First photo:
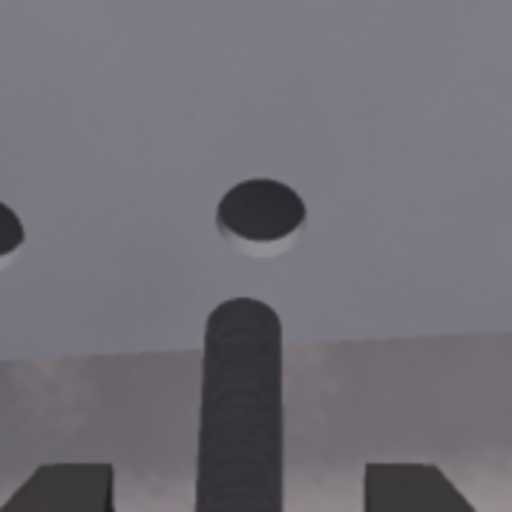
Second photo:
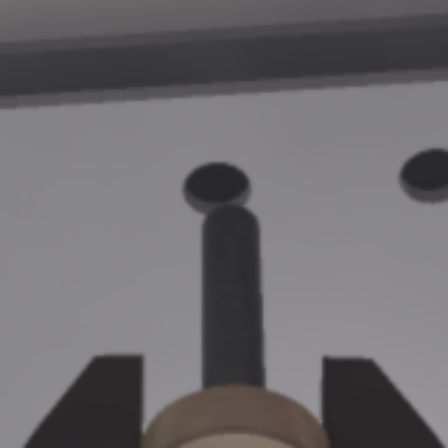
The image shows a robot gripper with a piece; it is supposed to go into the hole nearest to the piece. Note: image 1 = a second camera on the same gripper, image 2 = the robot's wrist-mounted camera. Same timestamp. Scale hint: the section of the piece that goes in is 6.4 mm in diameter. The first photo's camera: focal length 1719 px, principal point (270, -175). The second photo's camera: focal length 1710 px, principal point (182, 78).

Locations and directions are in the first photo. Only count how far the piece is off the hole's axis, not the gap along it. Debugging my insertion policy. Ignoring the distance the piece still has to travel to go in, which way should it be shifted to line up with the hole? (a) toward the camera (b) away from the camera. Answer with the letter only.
a
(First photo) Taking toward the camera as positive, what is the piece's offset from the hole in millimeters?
-3.7 mm
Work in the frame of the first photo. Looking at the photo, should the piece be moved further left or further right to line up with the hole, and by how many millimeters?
Further right, 1.1 mm
